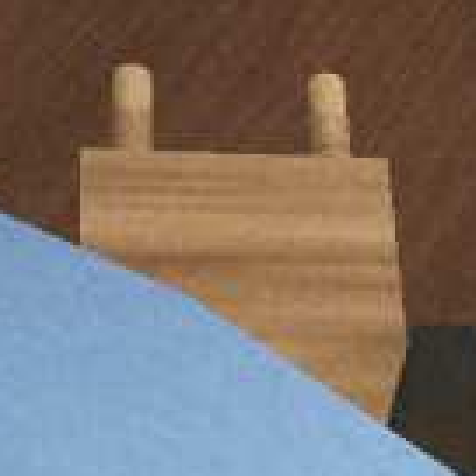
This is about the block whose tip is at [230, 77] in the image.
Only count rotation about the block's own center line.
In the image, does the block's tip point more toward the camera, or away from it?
away
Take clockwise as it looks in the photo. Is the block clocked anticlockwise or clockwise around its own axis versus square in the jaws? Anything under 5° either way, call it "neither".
clockwise
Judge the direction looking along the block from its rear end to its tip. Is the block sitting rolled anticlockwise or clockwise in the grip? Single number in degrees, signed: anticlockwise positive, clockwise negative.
-11
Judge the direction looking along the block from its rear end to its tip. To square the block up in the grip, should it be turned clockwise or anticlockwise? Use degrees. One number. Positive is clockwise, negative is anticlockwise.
-11
